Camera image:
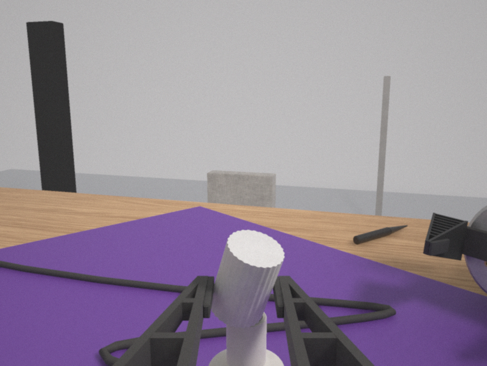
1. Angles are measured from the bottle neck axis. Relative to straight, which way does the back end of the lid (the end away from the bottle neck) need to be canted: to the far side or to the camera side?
Far side
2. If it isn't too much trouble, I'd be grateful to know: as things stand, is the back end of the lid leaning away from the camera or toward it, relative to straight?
Toward
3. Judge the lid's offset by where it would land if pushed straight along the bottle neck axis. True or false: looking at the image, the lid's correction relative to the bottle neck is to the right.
True
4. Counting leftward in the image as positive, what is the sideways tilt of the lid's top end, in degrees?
-14°
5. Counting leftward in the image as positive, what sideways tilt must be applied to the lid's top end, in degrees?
14°
